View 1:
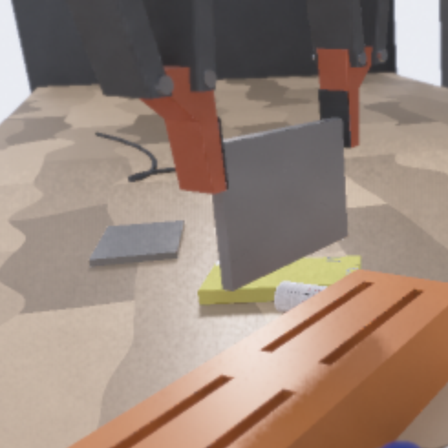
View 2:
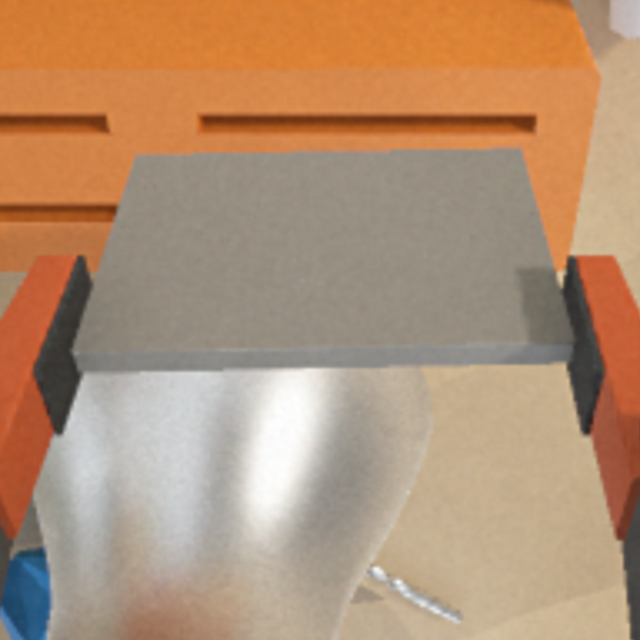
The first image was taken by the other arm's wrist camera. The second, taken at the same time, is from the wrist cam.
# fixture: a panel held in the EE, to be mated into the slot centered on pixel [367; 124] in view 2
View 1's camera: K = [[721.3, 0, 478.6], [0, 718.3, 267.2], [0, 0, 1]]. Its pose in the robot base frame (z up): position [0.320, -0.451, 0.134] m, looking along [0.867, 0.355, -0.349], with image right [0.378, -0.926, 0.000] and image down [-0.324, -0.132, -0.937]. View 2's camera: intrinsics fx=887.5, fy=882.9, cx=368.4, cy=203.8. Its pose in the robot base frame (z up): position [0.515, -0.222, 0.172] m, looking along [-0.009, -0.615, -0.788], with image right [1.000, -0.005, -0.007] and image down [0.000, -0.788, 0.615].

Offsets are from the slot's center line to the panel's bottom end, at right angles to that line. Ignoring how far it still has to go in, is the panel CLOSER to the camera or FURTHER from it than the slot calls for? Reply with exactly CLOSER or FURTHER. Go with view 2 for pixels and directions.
CLOSER

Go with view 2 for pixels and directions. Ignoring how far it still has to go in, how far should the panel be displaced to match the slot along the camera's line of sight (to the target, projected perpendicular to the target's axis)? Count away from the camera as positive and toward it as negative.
+6.1 mm

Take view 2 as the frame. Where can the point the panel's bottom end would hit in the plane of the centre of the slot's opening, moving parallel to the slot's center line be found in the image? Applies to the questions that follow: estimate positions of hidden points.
(334, 95)

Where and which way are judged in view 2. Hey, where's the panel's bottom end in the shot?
(329, 160)

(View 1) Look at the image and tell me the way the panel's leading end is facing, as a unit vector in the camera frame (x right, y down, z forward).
[-0.01, 0.95, 0.32]

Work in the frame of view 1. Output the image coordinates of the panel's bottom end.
(292, 260)

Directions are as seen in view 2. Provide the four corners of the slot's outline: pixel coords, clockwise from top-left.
(196, 115), (537, 114), (535, 134), (199, 134)

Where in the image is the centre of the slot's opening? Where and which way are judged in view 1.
(323, 312)

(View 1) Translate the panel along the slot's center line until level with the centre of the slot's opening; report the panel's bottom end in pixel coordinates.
(297, 316)

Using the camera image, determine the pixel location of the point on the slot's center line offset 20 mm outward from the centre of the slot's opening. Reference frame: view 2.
(366, 188)

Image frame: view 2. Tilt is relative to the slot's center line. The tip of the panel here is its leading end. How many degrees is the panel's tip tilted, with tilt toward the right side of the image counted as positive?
-2°

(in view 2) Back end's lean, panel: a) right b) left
a

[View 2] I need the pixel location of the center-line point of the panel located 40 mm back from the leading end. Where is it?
(325, 336)

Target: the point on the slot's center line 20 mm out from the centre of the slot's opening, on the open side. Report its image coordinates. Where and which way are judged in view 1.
(318, 259)

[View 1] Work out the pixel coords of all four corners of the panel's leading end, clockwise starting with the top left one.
(222, 289), (338, 235), (348, 236), (233, 291)
